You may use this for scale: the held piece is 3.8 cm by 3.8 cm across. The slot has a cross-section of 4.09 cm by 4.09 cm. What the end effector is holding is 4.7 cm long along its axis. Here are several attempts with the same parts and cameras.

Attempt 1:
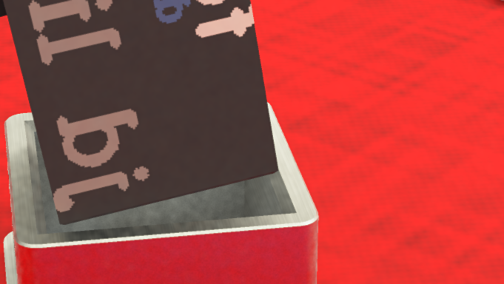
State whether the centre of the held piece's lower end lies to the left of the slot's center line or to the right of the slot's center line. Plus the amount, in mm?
Left, 0.1 mm
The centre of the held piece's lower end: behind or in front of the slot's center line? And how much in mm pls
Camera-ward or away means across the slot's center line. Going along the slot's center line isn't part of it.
In front, 2.4 mm
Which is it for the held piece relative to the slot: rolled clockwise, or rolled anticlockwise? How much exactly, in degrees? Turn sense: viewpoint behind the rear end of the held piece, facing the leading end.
Anticlockwise, 3°
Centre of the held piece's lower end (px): (152, 152)
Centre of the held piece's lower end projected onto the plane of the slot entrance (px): (153, 170)
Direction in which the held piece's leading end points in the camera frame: [0.14, 0.85, 0.50]

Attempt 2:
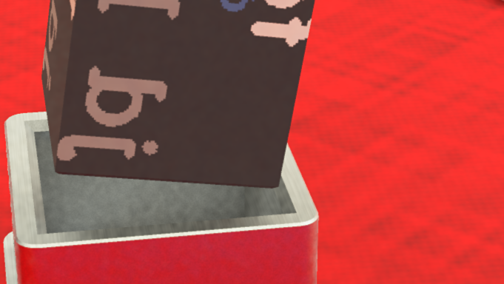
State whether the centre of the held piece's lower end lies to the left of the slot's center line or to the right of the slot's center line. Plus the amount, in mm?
Right, 0.4 mm
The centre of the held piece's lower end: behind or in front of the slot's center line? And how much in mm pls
In front, 2.6 mm
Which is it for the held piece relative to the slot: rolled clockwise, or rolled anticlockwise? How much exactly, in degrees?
0°
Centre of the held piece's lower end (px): (154, 133)
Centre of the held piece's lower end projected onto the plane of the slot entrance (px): (155, 171)
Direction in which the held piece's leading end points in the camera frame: [-0.18, 0.87, 0.45]
